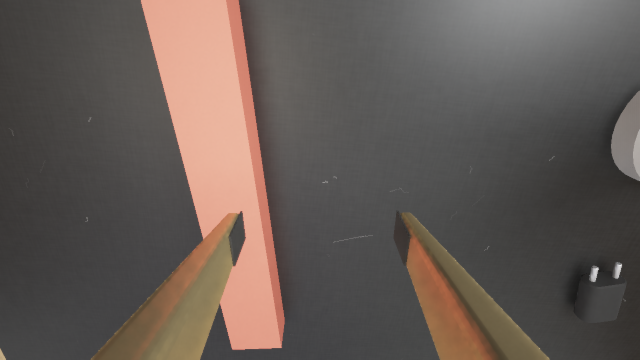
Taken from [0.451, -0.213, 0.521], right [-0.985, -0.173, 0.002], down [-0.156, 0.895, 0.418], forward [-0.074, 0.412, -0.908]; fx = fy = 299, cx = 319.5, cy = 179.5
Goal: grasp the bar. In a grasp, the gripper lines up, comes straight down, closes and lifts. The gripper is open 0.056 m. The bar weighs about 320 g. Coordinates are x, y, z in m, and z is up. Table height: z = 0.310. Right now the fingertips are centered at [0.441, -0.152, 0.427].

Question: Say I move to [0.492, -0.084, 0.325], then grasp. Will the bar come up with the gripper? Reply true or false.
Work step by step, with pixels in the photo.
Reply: Open fingertips: [200, 215] and [274, 215]
Their height above the table: 0.015 m
Way in: clear.
The fingers overlap it by 0.014 m from their tips.
Width at the pads: 0.044 m
Once gripped, the pads press on it head-on.
Weight: about 320 g
Center of mass: [234, 208], 0.006 m horizontally from the middle of where it's gripped
The pads can hold that.
Answer: true

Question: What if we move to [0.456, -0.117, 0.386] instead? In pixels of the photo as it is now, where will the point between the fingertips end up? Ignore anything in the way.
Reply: [281, 232]

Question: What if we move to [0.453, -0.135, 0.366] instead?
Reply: [292, 188]

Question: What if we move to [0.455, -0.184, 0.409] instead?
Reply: [296, 121]

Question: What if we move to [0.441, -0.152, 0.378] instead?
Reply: [319, 172]

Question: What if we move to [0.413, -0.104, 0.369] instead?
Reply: [349, 244]

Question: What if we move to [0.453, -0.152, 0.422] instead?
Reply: [287, 212]

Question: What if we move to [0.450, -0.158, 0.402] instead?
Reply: [300, 178]
